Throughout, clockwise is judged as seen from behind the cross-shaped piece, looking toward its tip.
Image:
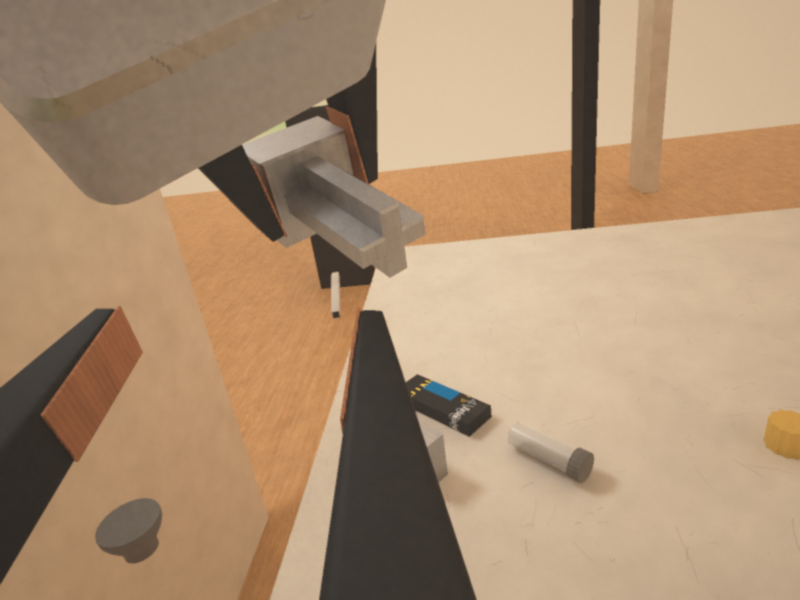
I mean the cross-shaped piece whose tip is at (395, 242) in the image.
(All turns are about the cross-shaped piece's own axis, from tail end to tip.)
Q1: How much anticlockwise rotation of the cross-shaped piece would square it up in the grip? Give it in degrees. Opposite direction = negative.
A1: -7
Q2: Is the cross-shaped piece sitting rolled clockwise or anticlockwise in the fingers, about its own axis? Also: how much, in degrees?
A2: anticlockwise, 7°
